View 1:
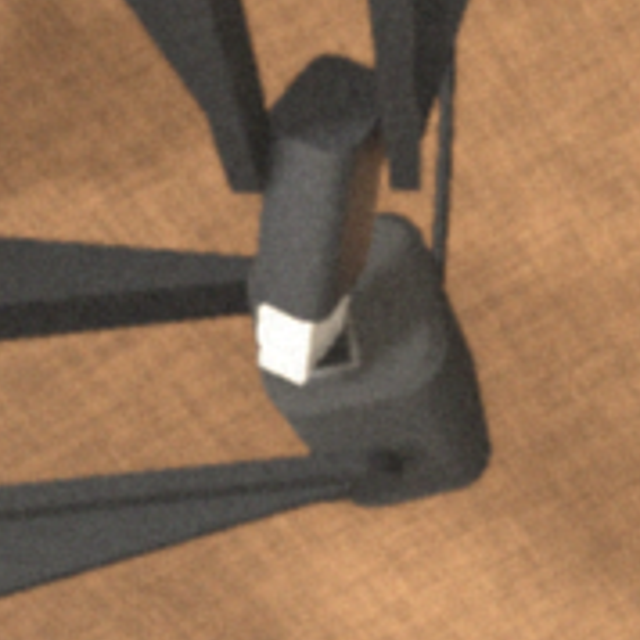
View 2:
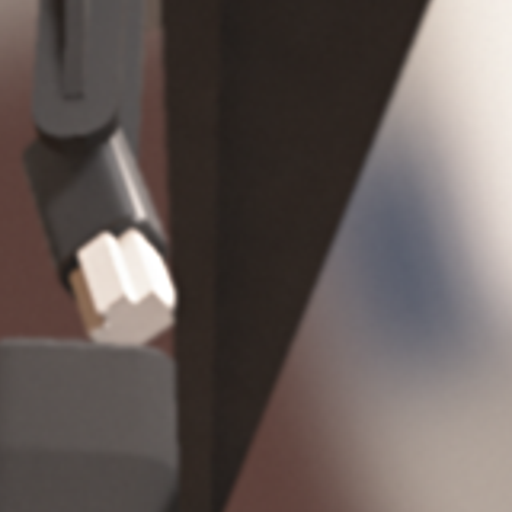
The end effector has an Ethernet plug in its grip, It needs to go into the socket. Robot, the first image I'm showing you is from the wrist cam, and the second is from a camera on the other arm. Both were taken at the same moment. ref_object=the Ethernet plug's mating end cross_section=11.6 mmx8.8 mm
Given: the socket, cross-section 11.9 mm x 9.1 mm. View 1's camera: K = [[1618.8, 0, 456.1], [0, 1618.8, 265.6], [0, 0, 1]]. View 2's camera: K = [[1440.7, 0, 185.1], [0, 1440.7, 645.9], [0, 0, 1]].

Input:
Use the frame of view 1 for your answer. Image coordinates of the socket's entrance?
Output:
[323, 330]
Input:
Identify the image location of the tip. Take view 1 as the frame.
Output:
[301, 346]
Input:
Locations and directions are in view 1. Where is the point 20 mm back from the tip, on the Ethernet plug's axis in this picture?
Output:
[313, 252]
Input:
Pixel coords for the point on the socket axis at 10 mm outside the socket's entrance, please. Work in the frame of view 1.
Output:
[306, 303]
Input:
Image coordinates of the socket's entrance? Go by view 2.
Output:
[99, 374]
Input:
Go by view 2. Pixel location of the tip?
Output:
[135, 327]
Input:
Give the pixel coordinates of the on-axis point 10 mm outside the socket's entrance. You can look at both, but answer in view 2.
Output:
[101, 313]
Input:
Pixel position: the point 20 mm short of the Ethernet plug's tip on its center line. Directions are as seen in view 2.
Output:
[106, 246]
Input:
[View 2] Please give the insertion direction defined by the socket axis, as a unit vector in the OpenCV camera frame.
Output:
[-0.01, 0.94, -0.35]
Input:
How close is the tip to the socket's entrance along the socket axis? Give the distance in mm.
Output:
6.6 mm
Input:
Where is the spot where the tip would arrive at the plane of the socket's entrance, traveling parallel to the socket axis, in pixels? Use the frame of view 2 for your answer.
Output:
[134, 368]
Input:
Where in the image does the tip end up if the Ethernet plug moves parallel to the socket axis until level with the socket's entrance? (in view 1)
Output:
[313, 363]
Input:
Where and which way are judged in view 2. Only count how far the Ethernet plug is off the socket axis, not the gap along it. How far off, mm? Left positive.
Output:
-4.8 mm
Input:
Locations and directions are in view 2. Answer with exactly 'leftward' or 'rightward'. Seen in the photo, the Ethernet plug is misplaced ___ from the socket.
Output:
rightward
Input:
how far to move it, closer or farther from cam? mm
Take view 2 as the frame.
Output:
farther, 2.1 mm
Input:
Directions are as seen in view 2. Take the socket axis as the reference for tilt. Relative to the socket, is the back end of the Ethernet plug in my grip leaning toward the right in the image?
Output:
No
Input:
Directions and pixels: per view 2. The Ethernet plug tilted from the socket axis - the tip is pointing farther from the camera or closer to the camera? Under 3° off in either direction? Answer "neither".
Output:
closer
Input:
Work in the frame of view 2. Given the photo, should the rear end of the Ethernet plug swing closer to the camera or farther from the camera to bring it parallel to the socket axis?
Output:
closer
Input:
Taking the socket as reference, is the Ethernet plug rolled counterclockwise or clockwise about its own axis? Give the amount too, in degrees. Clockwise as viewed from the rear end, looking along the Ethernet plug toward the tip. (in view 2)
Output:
35.8° clockwise
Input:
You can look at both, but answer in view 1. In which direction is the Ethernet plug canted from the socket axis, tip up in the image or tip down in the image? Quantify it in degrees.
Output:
16.0° down
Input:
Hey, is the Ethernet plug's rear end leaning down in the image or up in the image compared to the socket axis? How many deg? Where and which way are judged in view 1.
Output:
16.0° up
